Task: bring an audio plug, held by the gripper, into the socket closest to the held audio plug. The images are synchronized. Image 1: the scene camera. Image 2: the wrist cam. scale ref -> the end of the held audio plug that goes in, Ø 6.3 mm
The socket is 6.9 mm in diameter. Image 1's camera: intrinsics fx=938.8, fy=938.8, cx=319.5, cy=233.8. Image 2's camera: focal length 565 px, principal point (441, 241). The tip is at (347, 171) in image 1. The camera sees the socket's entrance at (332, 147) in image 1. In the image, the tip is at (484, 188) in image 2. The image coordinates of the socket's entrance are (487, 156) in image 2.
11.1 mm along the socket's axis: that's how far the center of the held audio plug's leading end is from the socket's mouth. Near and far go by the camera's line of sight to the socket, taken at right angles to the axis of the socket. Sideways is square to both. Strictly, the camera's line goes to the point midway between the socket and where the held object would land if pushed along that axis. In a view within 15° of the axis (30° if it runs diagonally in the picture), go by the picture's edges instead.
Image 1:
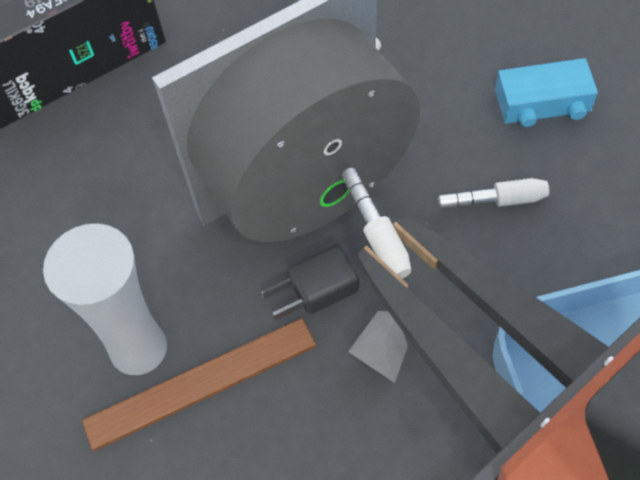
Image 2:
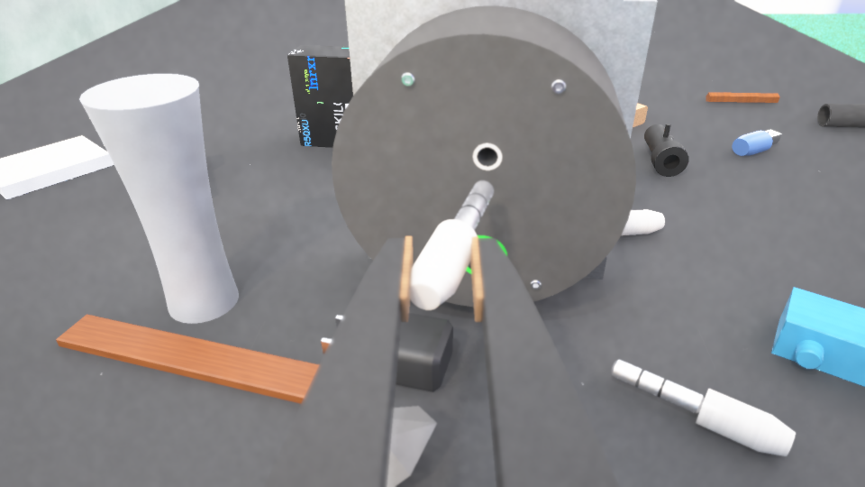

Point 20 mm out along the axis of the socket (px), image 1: (358, 178)
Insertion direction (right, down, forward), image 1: [-0.54, -0.72, 0.43]
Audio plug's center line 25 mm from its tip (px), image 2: (461, 229)
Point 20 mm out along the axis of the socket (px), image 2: (481, 185)
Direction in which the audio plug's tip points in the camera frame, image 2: [0.31, -0.53, 0.79]
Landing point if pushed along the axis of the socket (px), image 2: (487, 172)
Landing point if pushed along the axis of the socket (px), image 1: (333, 153)
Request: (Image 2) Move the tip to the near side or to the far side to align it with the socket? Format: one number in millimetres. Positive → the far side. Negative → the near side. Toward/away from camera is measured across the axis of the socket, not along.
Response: -5.5
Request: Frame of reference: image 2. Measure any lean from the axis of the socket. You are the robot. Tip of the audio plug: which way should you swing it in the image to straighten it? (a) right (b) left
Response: b
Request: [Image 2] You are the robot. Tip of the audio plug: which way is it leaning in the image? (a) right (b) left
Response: a
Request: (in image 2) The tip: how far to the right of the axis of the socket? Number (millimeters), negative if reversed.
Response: 1.1
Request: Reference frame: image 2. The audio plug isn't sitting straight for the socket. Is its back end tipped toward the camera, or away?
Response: Away
